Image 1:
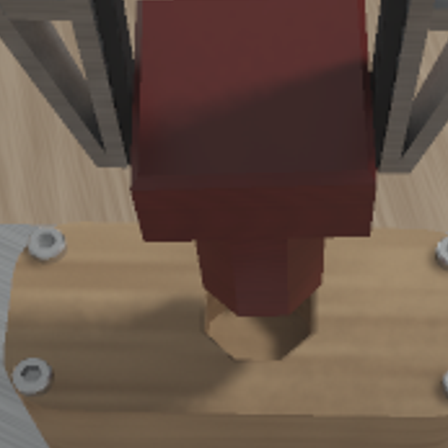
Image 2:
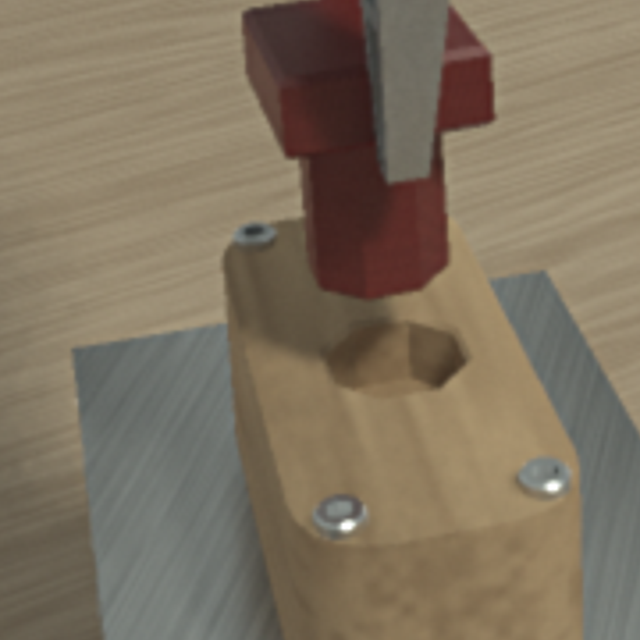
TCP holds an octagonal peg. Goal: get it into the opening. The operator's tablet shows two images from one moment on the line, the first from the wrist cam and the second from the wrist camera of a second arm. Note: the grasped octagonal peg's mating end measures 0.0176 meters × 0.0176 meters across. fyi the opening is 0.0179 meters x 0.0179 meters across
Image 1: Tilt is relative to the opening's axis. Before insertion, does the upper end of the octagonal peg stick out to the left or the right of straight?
left
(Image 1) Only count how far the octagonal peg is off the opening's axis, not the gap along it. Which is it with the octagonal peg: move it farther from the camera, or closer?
Move it farther from the camera, 1.7 mm.
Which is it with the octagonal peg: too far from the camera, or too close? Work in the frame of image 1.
Too close to the camera, 1.7 mm.
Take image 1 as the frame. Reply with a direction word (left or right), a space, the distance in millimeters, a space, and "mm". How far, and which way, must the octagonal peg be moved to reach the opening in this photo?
left 0.7 mm
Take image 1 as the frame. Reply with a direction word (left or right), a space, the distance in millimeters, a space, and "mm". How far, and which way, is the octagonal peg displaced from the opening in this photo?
right 0.7 mm
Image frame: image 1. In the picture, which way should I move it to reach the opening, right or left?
left
